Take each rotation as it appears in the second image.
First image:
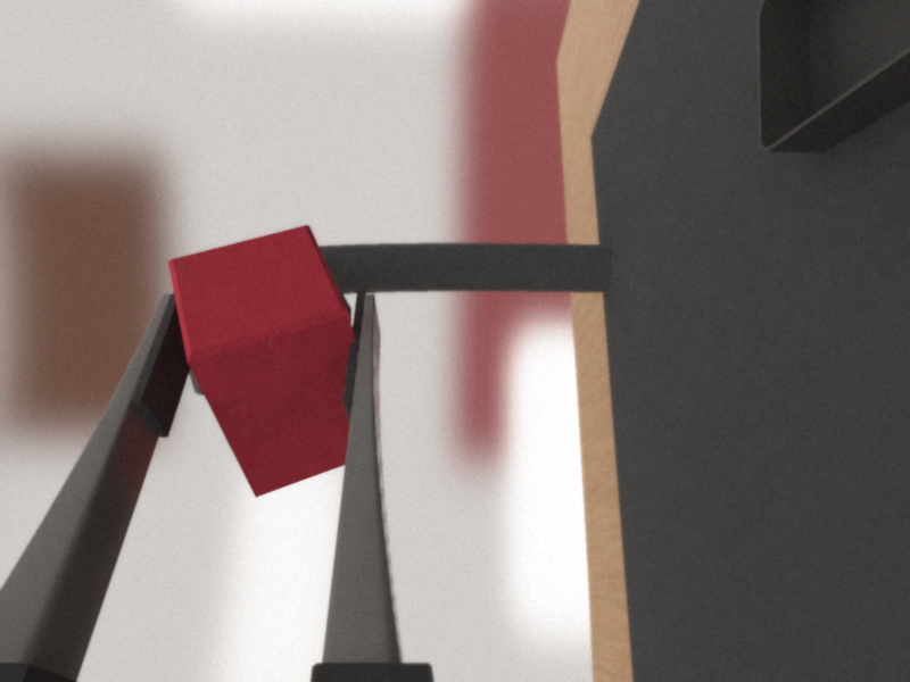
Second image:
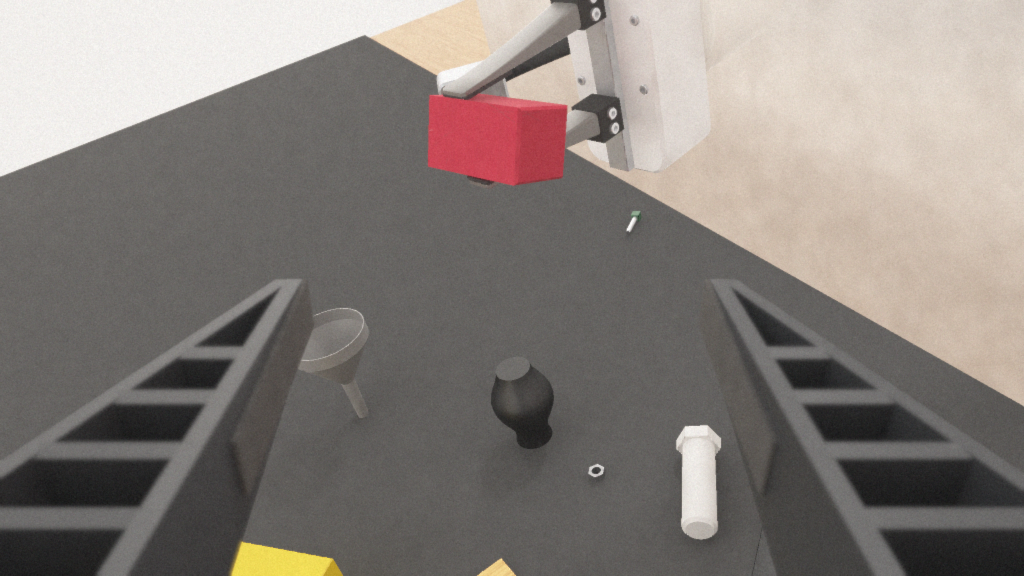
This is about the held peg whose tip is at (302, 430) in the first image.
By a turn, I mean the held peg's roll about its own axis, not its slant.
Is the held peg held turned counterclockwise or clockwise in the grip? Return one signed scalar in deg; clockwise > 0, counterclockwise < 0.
24
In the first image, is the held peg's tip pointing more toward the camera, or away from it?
away
